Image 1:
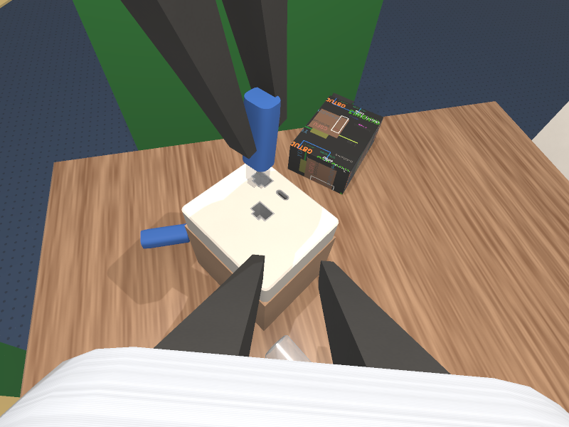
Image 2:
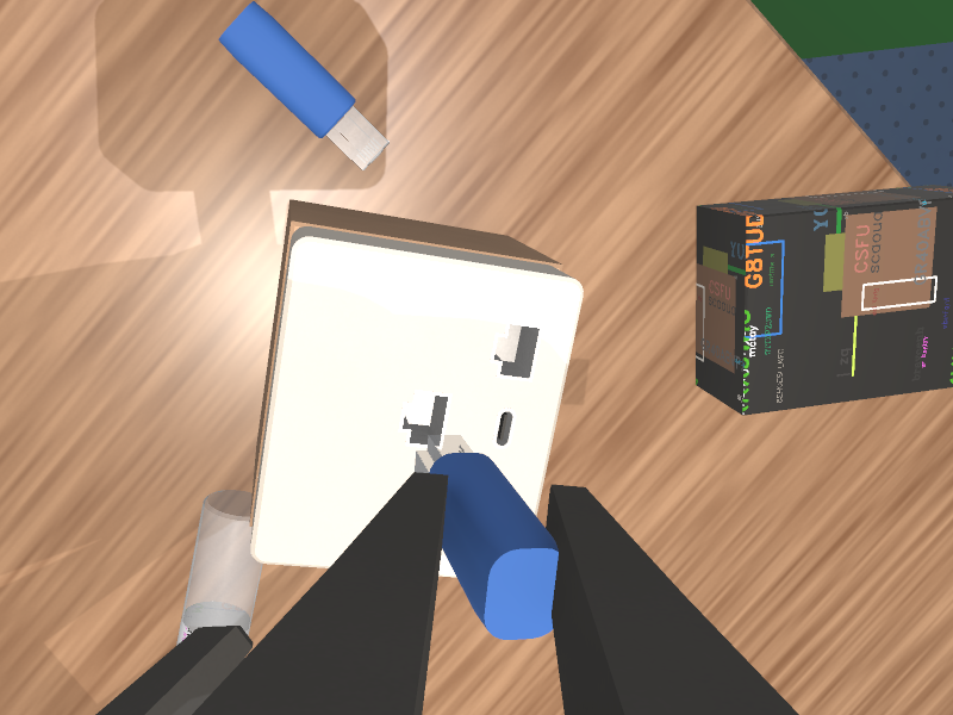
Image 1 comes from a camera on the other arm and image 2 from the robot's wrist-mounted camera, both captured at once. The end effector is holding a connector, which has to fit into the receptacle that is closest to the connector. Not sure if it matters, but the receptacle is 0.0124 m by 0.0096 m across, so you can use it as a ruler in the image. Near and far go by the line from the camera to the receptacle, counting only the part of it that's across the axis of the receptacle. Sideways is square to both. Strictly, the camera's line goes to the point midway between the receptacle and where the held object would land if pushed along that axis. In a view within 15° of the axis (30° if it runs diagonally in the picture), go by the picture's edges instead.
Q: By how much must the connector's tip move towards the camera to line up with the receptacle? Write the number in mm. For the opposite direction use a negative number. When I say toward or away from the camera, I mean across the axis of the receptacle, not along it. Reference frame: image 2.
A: -3
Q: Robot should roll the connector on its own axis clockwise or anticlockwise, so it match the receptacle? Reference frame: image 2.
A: clockwise
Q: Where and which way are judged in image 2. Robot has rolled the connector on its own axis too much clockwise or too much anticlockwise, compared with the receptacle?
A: anticlockwise
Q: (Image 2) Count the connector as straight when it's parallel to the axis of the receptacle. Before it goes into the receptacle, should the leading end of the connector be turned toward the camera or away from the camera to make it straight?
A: away
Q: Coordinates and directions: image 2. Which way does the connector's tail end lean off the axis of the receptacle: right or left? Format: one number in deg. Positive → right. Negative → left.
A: 3
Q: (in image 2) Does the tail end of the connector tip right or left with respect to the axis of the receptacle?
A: Right
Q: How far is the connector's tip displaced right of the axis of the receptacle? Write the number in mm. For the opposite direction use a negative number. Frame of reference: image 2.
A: -1
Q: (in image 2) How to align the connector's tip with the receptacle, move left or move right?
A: Right
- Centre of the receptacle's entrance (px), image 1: (262, 211)
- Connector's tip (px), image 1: (257, 180)
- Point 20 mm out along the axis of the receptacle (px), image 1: (262, 192)
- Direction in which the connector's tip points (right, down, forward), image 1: [-0.11, 0.59, 0.80]
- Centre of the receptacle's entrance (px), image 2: (428, 420)
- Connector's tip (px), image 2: (441, 461)
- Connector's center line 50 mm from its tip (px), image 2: (519, 583)
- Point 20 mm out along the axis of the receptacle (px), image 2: (442, 449)
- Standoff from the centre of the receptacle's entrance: 32 mm
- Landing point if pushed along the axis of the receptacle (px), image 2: (419, 412)
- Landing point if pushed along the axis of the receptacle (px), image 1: (257, 211)
